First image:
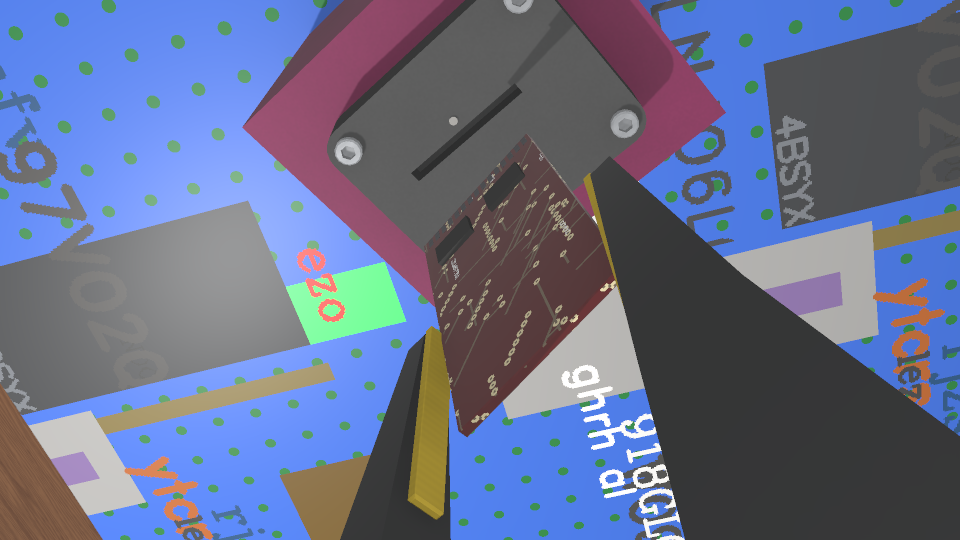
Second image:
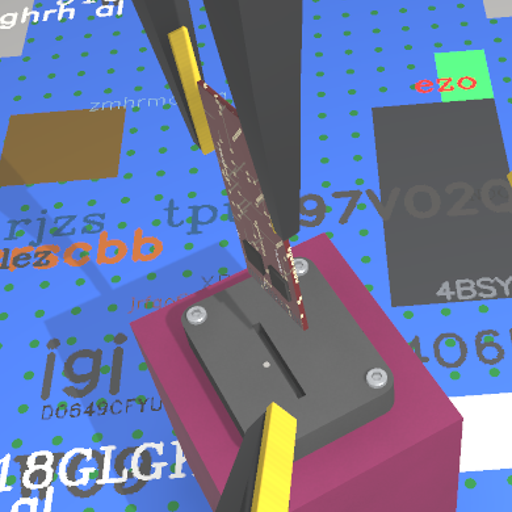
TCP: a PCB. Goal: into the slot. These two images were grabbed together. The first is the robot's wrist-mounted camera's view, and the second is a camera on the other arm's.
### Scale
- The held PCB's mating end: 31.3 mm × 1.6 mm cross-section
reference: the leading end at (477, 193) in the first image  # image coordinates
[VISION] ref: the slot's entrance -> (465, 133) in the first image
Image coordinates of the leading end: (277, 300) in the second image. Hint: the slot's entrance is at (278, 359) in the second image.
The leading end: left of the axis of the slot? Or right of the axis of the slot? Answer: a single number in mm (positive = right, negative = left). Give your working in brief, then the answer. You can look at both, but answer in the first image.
Leading end at (477, 193), slot at (465, 133)
Gap along the axis ≈ 29.2 mm
Pushed straight in, it lands at (474, 144)
Its miss has a component of 8.7 px right
Scale that way ≈ 4.27 px/mm
Offset = 8.7 / 4.27 = 2.0 mm
Answer: 2.0
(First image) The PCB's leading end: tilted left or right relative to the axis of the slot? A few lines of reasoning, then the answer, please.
Leading end at (477, 193)
50 mm back along its center line: (518, 294)
If it were straight, that would be at (483, 321)
The difference has a component of 36.4 px right
At about 6.64 px/mm, that's 36.4 / 6.64 = 5.5 mm
Its back end leans asin(5.5 / 50) = 6° that way, so its leading end points left
Answer: left
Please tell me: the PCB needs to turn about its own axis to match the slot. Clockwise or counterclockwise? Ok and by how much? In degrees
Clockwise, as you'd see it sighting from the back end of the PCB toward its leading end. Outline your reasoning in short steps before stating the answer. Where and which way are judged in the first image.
Across its leading end, its midline runs from (426, 248) to (529, 135)
Matched to the slot, that would run from (421, 243) to (534, 141)
So it's rolled about 6° counterclockwise
Answer: clockwise, 6 degrees
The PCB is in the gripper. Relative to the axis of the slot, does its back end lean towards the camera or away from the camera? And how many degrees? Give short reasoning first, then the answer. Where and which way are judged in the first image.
Leading end at (477, 193)
50 mm back along its center line: (518, 294)
If it were straight, that would be at (483, 321)
The difference has a component of 23.8 px towards the camera
At about 5.72 px/mm, that's 23.8 / 5.72 = 4.2 mm
Its back end leans asin(4.2 / 50) = 5° that way, so its leading end points away from the camera
Answer: towards, 5 degrees
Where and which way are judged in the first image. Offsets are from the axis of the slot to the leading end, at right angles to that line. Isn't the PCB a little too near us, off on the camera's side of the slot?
No
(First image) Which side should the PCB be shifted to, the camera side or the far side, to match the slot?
The camera side, 2.8 mm.
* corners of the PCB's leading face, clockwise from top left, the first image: (526, 133), (531, 138), (429, 250), (423, 246)
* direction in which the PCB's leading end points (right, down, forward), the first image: [-0.13, -0.38, 0.92]
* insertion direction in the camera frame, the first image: [-0.02, -0.46, 0.89]
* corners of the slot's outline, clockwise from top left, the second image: (252, 325), (259, 322), (306, 394), (298, 398)
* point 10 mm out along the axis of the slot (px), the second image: (274, 341)
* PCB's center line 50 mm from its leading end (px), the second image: (244, 165)
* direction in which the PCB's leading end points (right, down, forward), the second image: [0.11, 0.69, 0.72]
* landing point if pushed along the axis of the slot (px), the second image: (288, 355)
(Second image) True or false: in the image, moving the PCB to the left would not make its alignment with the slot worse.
True
